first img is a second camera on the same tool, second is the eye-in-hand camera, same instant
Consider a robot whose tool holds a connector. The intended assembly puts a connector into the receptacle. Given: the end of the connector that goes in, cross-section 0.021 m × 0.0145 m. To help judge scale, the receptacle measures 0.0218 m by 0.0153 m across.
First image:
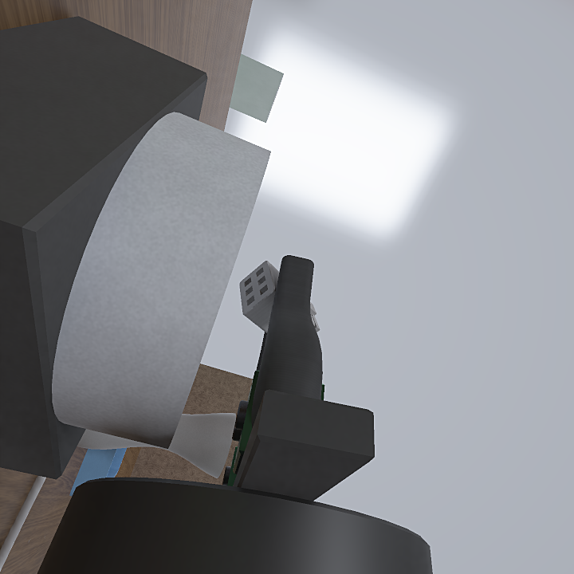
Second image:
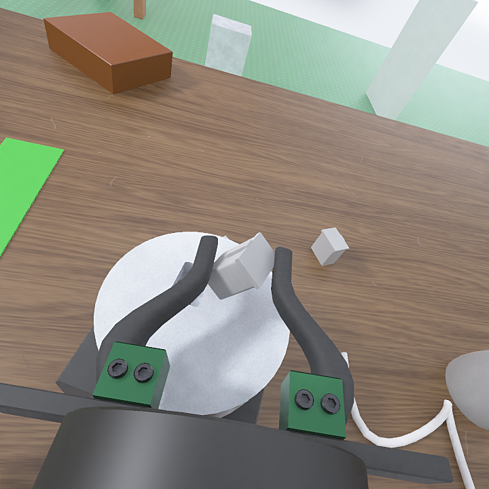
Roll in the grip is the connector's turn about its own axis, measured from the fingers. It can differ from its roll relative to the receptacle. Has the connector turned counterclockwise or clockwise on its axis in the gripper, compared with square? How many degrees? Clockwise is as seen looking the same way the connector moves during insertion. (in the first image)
clockwise, 26 degrees
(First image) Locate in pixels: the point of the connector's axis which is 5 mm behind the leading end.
[264, 294]
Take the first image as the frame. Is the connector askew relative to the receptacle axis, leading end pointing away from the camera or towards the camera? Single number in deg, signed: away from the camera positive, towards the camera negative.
-22
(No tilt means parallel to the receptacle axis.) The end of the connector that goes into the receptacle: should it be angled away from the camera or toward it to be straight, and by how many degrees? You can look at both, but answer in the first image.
Away from the camera, 22°
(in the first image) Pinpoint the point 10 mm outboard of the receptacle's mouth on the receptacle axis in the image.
[263, 266]
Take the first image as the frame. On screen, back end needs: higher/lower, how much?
Higher, 20°
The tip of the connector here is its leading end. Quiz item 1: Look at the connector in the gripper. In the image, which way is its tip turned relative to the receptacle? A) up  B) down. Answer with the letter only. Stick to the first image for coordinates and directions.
A
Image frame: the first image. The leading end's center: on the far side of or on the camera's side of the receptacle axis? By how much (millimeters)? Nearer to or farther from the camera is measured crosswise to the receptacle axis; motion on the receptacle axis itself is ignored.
far side, 11.0 mm
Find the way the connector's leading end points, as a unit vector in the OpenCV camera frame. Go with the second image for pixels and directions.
[-0.70, 0.36, 0.62]
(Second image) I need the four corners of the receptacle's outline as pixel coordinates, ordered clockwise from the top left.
[185, 260], [213, 271], [197, 308], [167, 295]
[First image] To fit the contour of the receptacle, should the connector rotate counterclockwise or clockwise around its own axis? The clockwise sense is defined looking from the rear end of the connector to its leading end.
counterclockwise
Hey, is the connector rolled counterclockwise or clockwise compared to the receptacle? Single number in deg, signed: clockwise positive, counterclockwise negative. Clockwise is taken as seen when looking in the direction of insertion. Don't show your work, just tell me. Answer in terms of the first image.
16
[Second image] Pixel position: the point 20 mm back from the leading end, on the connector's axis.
[252, 261]
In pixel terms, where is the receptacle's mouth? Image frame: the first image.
[233, 255]
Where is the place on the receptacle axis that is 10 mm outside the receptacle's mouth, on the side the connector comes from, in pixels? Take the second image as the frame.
[194, 272]
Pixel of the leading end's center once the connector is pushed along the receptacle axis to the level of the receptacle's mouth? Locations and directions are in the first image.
[226, 275]
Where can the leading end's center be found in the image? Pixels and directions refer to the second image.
[222, 275]
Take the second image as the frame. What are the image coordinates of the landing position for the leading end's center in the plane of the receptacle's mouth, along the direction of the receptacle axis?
[217, 286]
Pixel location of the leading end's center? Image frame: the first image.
[255, 285]
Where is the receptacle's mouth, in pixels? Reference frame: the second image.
[191, 283]
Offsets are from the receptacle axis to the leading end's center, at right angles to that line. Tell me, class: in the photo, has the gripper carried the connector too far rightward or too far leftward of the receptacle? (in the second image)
It has carried it too far rightward.
